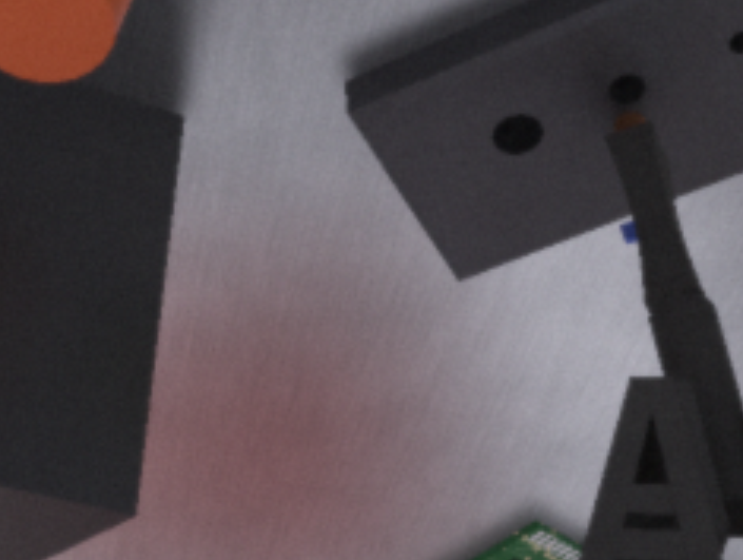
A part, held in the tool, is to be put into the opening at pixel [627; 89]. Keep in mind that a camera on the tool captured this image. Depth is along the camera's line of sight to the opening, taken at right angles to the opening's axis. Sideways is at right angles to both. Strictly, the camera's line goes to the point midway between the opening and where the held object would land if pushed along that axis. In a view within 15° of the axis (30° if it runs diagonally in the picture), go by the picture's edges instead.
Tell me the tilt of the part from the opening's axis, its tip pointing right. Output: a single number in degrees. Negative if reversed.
4

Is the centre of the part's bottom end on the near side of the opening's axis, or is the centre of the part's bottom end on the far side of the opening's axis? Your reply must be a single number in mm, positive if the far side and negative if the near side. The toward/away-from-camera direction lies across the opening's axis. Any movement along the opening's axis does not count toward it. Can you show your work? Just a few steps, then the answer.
Tip at (629, 123), opening at (627, 89)
Gap along the axis ≈ 0.3 mm
Pushed straight in, it lands at (629, 122)
Its miss has a component of 31.4 px to the far side
Scale that way ≈ 5.78 px/mm
Offset = 31.4 / 5.78 = 5.4 mm
=> 5.4

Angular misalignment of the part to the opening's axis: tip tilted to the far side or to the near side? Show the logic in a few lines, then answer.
If it were straight, the part would be seen about 41° from end-on
It's seen about 40° from end-on
Its tail end leans 41 - 40 = 1° to the near side, so its tip points to the far side
=> Far side

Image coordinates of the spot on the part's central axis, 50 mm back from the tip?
(717, 441)

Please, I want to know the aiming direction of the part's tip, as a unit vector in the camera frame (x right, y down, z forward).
[0.04, -0.58, 0.82]
